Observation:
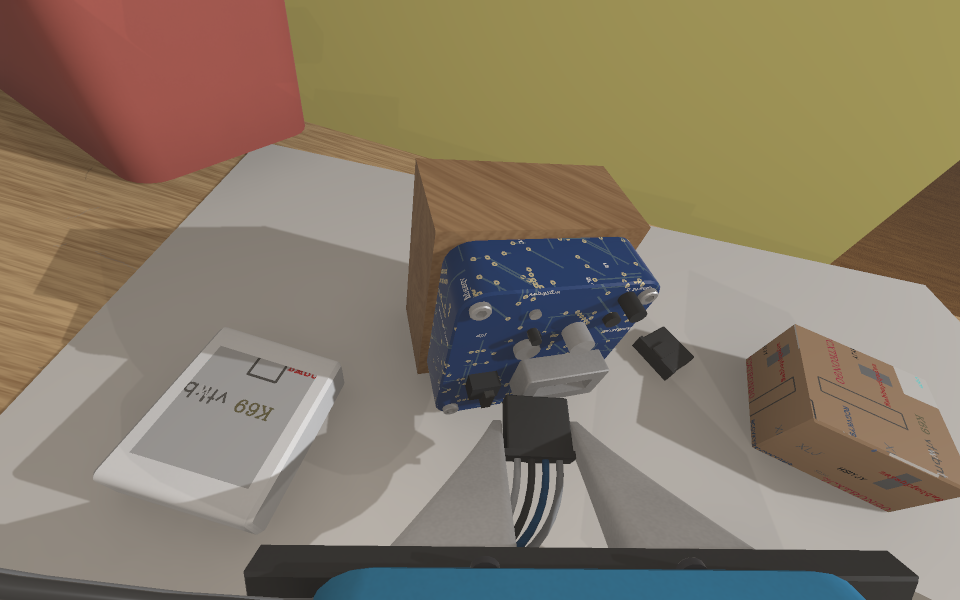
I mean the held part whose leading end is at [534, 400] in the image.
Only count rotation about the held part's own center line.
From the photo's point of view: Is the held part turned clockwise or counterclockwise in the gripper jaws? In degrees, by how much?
6° clockwise
